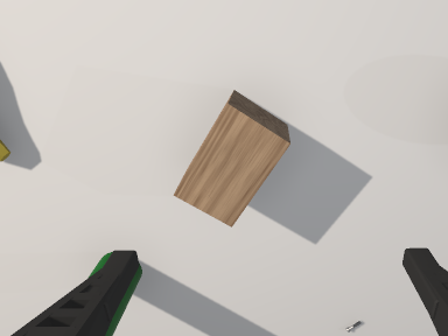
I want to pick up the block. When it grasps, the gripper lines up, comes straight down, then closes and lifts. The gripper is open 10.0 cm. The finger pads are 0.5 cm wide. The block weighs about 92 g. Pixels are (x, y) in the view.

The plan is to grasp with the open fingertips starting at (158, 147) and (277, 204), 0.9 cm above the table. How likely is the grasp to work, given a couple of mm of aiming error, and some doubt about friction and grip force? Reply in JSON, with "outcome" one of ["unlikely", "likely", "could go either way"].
{"outcome": "likely"}
